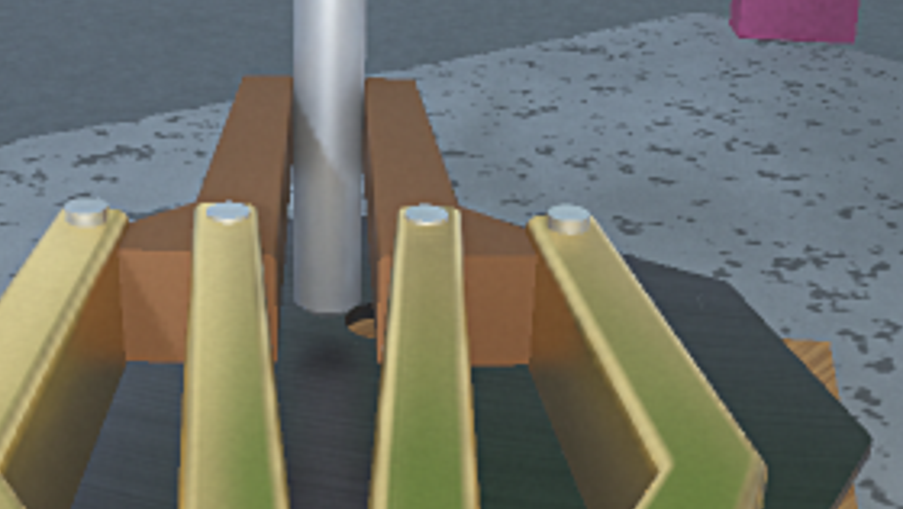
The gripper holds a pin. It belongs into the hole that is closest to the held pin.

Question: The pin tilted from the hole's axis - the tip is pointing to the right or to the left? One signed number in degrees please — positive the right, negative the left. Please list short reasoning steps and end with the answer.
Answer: Tip at [327, 306]
30 mm back along its center line: [328, 127]
If it were straight, that would be at [328, 127]
The difference has a component of 0.0 px to the right
At about 6.69 px/mm, that's 0.0 / 6.69 = 0.0 mm
Its top leans asin(0.0 / 30) = 0° that way
Answer: 0

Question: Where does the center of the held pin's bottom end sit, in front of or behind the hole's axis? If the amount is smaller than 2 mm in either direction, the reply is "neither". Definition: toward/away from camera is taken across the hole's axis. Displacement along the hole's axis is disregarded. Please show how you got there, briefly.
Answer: Tip at [327, 306], hole at [385, 320]
Gap along the axis ≈ 4.2 mm
Pushed straight in, it lands at [327, 329]
Its miss has a component of 10.3 px toward the viewer
Scale that way ≈ 2.9 px/mm
Offset = 10.3 / 2.9 = 3.6 mm
Answer: In front

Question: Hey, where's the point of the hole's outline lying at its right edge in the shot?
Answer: [425, 320]

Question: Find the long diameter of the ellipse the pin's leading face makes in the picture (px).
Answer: 47 px

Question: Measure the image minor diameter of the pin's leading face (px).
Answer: 21 px

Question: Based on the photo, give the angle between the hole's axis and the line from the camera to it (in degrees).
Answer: 62°

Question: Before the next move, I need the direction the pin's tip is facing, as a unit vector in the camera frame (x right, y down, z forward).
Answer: [-0.05, 0.98, 0.20]
